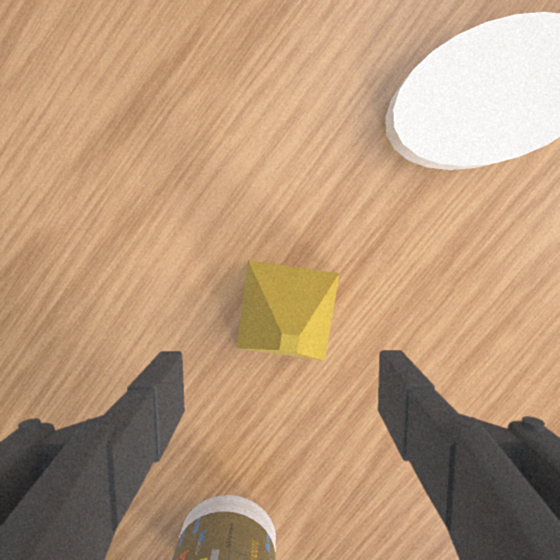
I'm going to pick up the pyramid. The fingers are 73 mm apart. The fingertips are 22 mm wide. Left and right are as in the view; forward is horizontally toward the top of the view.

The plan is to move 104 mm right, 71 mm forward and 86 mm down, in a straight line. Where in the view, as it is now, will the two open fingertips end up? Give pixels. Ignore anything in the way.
(402, 201) and (532, 201)

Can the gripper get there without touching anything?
Yes

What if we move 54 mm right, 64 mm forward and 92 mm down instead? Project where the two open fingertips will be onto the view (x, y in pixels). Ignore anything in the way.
(311, 214) and (438, 213)

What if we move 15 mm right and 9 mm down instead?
(227, 373) and (410, 372)

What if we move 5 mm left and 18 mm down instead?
(181, 365) and (355, 364)

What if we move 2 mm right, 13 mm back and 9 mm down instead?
(194, 405) and (376, 404)
